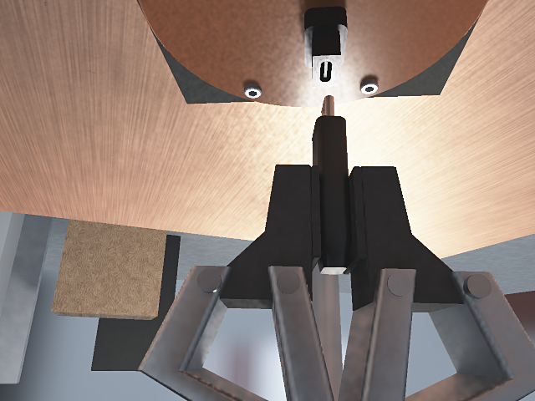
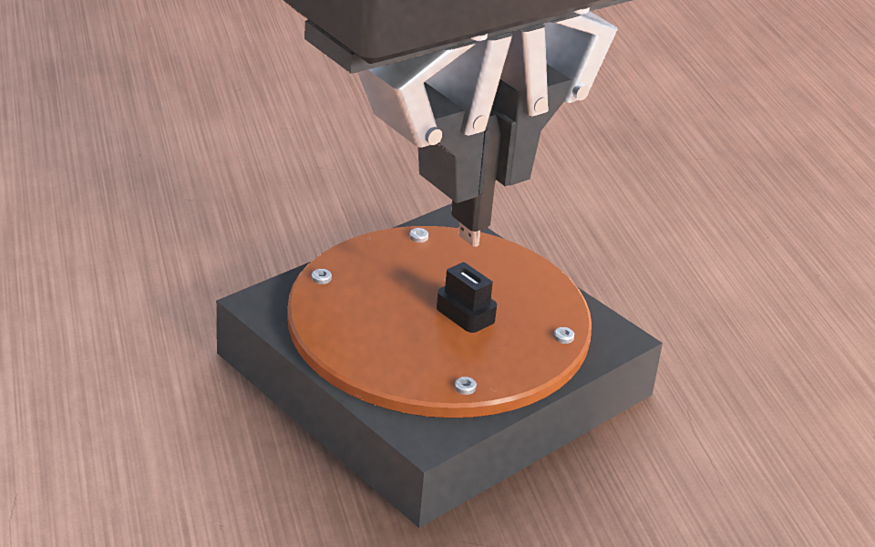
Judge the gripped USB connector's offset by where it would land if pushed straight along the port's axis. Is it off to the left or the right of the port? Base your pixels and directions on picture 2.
left

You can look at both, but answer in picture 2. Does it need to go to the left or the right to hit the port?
right

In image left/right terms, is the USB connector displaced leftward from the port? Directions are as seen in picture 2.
Yes

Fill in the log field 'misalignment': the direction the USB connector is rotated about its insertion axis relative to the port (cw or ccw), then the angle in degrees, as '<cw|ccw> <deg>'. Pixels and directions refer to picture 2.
cw 5.4

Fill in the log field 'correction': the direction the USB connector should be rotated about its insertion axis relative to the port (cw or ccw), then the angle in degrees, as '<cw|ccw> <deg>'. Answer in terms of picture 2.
ccw 5.4

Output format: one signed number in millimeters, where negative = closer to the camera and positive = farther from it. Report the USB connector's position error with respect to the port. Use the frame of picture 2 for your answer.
1.4
